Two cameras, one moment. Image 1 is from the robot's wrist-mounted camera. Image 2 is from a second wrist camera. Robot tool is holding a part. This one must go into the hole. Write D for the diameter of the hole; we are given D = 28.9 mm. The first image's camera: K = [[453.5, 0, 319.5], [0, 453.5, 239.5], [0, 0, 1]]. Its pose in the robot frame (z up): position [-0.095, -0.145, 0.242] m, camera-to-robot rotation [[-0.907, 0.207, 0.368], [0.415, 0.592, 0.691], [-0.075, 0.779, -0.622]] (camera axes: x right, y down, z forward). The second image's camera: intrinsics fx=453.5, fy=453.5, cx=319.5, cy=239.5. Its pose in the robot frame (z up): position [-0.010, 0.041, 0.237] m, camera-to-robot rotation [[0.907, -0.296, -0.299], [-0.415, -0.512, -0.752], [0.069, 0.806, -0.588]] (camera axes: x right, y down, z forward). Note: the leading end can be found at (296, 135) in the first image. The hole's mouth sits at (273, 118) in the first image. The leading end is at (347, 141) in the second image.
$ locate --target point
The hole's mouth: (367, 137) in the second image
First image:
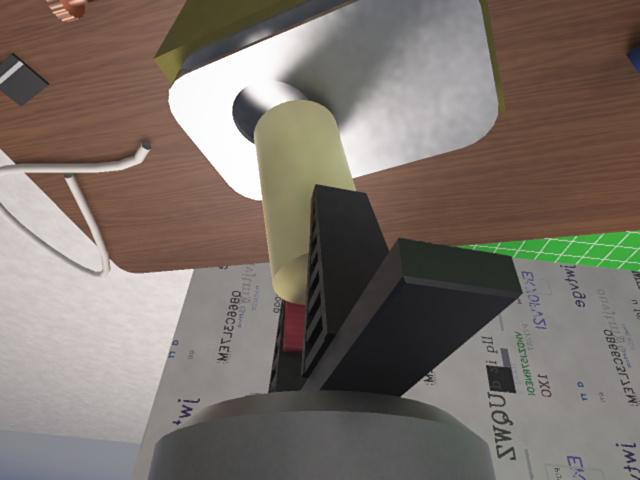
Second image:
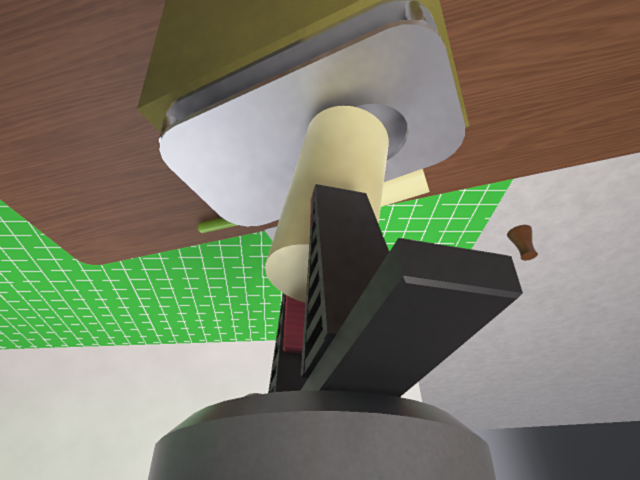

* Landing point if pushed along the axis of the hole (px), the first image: (297, 126)
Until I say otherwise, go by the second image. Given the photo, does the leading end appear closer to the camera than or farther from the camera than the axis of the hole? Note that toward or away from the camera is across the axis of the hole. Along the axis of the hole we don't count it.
Closer
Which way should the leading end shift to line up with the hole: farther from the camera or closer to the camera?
Farther
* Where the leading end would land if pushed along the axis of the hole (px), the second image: (345, 132)
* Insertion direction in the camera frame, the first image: [0.07, -0.78, 0.62]
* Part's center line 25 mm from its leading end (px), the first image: (307, 189)
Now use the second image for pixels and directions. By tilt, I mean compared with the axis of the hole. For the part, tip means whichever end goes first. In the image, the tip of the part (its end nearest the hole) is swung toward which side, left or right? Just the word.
right
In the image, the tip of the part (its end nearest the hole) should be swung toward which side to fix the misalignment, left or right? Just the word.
left
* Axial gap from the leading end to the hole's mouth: 4.8 mm
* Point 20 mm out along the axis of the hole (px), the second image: (375, 178)
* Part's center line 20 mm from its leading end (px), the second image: (338, 181)
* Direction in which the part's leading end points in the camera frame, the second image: [0.17, -0.77, 0.62]
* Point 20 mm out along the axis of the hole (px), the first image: (265, 157)
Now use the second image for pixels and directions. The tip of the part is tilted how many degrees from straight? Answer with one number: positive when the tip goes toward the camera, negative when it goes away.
-6°
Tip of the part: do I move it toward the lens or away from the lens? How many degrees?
Toward the lens, 6°
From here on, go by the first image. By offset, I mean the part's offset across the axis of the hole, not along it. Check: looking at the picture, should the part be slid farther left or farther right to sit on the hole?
Farther left
